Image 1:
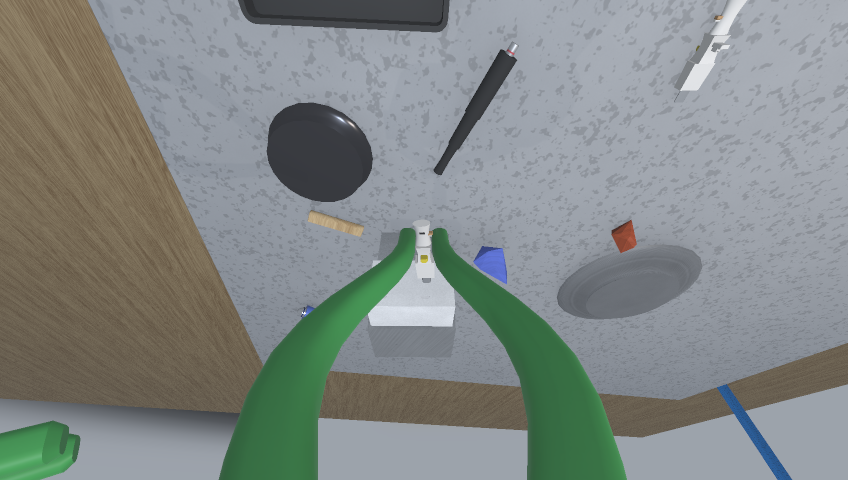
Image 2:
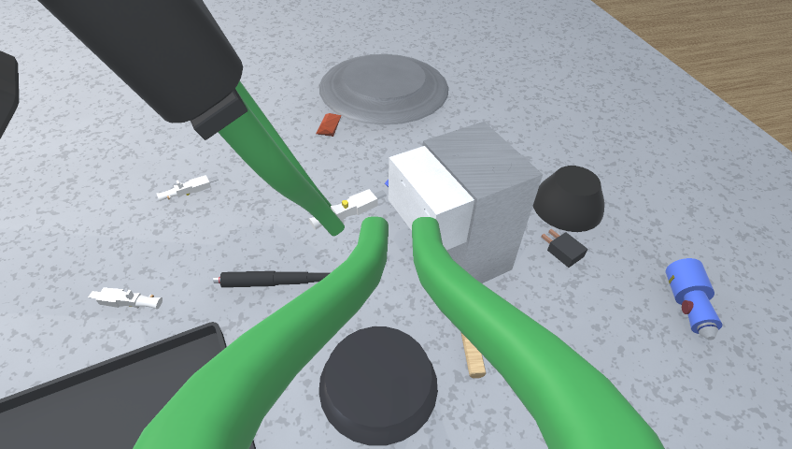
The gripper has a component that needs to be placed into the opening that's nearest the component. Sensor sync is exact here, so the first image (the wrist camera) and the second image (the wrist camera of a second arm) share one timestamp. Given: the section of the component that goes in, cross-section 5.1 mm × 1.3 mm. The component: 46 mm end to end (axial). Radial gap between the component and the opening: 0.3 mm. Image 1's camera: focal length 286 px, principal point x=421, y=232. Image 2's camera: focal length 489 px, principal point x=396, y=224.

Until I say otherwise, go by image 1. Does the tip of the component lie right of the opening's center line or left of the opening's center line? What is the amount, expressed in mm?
0.8 mm right
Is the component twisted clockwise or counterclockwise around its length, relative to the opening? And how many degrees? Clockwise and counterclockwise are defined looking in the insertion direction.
Hard to tell from this view: probably between 11° clockwise and 21° counterclockwise. A closer look or another angle would help.
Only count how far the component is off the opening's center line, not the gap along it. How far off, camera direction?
3.0 mm too far from the camera.
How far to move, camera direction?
3.0 mm toward the camera.
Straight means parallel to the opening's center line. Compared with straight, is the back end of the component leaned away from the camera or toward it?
Away from the camera
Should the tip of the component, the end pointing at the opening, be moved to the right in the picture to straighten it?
No
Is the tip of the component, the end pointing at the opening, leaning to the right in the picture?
Yes
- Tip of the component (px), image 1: x=426, y=281
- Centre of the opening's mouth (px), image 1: x=425, y=297
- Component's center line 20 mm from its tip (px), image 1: x=424, y=259
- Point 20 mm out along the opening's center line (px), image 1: x=425, y=277
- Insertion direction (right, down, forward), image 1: [0.00, 0.71, 0.71]
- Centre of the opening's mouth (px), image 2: x=403, y=183
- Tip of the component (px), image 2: x=384, y=192
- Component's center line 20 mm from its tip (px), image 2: x=353, y=205
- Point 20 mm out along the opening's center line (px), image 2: x=372, y=194
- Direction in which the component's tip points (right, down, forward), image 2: [0.84, -0.40, 0.36]
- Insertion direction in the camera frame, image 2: [0.88, -0.33, 0.34]
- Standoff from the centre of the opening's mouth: 11.8 mm
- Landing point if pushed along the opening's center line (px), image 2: x=402, y=186
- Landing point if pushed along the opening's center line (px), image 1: x=426, y=293
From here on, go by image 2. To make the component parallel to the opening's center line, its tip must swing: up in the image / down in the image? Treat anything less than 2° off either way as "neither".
Down
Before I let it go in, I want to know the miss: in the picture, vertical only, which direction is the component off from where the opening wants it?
Down
